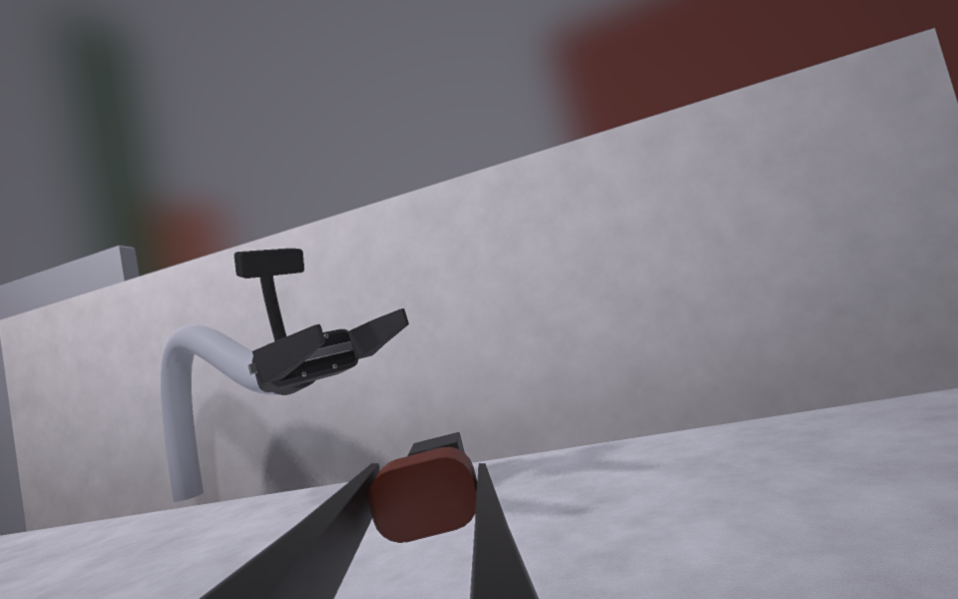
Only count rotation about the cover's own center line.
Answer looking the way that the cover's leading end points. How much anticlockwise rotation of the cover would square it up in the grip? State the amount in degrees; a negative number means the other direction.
-14.2
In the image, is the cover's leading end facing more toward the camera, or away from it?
away
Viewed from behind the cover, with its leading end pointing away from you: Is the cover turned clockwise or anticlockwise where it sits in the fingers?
anticlockwise
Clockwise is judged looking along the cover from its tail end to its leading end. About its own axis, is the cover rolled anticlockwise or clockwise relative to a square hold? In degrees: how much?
anticlockwise, 14.2 degrees
